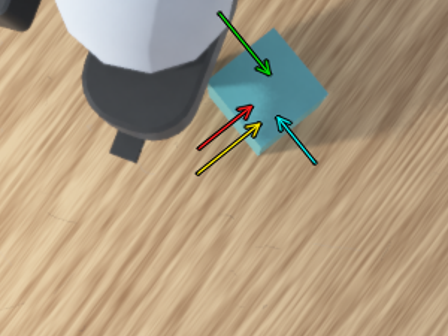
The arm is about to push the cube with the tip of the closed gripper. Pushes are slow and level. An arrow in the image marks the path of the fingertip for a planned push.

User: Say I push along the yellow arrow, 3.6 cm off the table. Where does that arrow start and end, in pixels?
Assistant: From (197, 173) to (259, 124)

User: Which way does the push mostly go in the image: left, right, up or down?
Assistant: right

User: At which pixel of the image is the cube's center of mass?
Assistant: (265, 94)

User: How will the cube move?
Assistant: It slides, and turns counterclockwise by about 15° (seen from above).
